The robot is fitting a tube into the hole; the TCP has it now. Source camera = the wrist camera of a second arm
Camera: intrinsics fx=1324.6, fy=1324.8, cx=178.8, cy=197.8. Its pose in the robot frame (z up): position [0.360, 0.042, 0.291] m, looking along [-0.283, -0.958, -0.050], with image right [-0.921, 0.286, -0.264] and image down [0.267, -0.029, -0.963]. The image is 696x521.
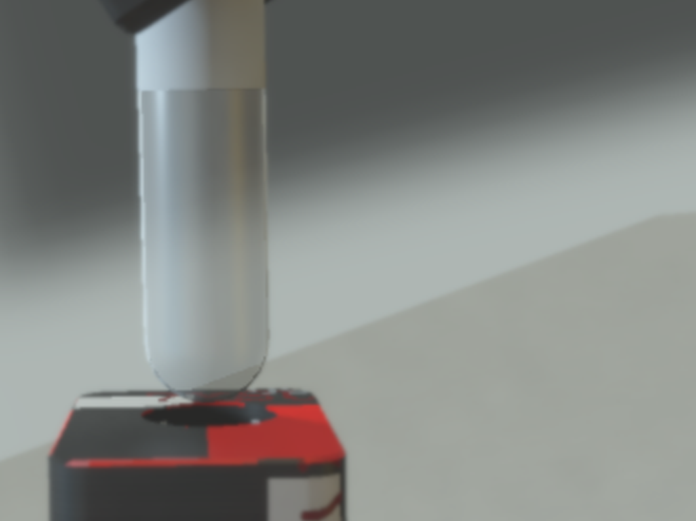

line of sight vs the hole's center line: 80 deg
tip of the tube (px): (208, 400)
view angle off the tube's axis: 78 deg
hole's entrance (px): (210, 413)
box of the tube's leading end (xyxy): [195, 397, 220, 402]
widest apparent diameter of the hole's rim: 138 px
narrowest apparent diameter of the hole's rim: 25 px
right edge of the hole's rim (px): (279, 412)
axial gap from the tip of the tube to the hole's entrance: 1.6 mm

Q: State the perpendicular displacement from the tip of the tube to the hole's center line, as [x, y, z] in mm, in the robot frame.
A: [-0.8, -2.1, -0.1]

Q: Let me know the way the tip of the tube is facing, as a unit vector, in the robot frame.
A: [0.23, -0.08, -0.97]
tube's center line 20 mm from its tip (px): (203, 175)
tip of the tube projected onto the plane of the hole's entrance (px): (208, 418)

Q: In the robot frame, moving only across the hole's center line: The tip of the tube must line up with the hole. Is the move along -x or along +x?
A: -x
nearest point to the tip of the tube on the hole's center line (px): (209, 395)

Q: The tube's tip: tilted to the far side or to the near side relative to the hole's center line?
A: far side

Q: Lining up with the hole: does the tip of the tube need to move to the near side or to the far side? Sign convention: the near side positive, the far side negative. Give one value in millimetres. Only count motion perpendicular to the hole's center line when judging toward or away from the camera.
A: -2.2
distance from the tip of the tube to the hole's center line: 2.2 mm
